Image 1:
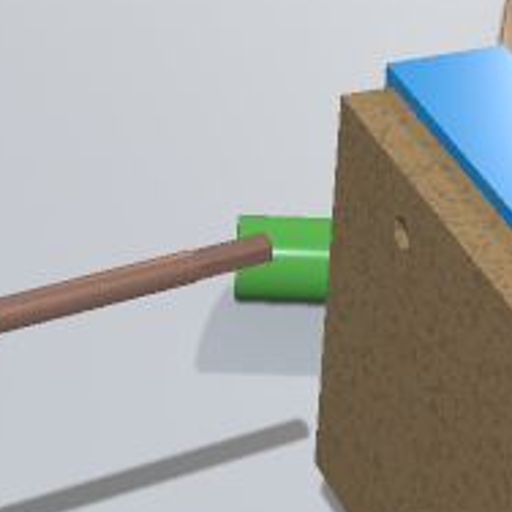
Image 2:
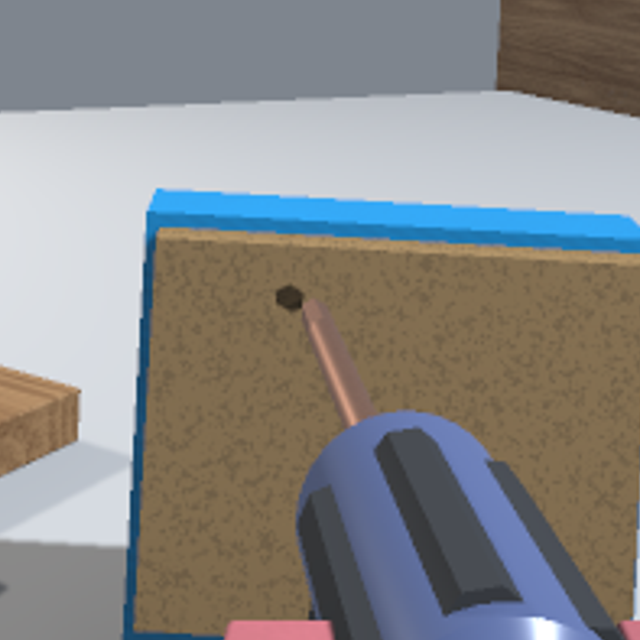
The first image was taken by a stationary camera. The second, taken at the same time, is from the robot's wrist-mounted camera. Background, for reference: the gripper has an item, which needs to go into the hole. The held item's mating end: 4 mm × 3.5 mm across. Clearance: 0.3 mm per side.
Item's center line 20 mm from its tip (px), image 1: (114, 286)
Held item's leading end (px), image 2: (313, 311)

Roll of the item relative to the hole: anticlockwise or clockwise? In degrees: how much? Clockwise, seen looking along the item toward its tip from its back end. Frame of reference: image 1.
Can't tell exactly from this view: probably between 21 degrees clockwise and 8 degrees anticlockwise. A closer look or another angle would help.
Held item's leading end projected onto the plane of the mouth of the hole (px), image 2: (310, 274)

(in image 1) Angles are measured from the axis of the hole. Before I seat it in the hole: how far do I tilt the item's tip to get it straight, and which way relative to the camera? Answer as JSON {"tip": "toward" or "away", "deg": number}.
{"tip": "toward", "deg": 5}

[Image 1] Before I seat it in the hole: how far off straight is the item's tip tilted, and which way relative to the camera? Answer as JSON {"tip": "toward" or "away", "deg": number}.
{"tip": "away", "deg": 5}
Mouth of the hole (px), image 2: (289, 299)

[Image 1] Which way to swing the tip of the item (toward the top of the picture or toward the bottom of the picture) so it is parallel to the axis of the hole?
Down

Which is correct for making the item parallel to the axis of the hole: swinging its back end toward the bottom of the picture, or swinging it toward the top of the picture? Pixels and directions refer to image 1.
Up
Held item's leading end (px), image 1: (266, 246)
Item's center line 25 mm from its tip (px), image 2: (339, 371)

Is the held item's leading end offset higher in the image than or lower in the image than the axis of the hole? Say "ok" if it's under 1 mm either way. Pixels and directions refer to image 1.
Higher

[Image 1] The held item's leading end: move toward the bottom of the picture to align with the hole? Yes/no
Yes
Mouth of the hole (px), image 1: (401, 233)
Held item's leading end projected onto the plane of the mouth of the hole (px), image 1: (414, 218)
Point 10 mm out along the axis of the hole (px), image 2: (289, 319)
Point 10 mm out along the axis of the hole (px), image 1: (328, 247)

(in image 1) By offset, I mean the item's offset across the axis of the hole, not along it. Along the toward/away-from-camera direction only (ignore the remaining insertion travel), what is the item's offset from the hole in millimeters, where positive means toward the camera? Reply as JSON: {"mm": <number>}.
{"mm": 5}

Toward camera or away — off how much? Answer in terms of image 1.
5 mm toward the camera.
